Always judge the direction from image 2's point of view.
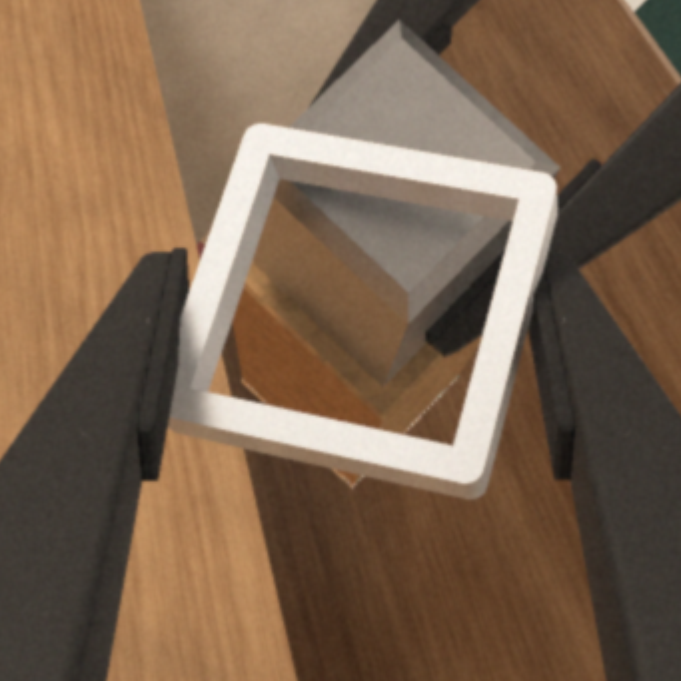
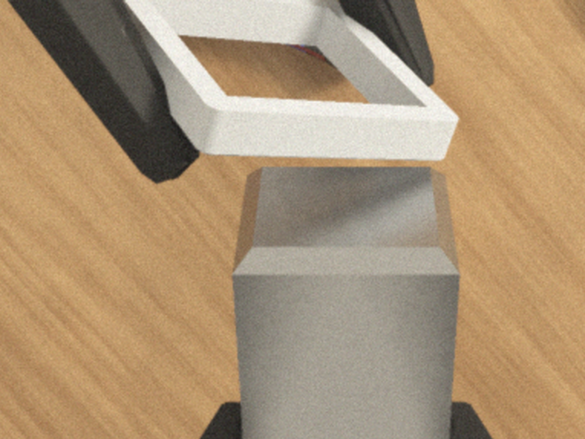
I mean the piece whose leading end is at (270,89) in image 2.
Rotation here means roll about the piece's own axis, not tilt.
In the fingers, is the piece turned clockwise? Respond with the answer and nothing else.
Yes

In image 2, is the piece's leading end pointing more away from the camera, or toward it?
Away
